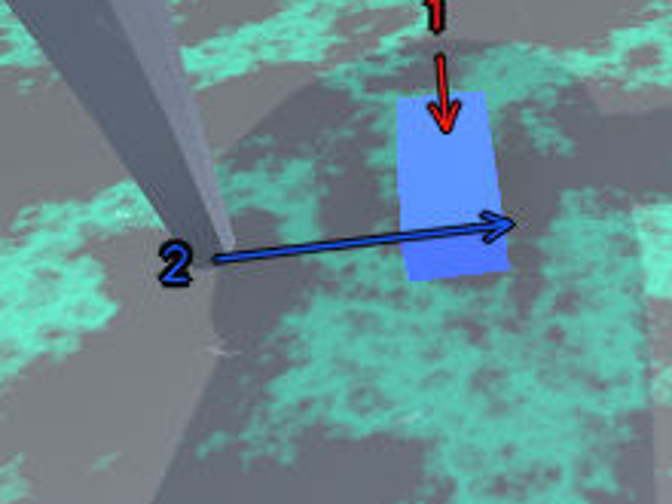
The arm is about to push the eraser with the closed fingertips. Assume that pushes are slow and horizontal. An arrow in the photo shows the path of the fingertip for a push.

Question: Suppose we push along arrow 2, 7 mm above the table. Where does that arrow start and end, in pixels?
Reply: From (216, 259) to (509, 224)

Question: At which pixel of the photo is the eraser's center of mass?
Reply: (449, 178)

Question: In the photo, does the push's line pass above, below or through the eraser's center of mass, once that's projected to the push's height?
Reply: Below it

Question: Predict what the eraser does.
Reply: It slides, and turns counterclockwise by about 40° (seen from above).
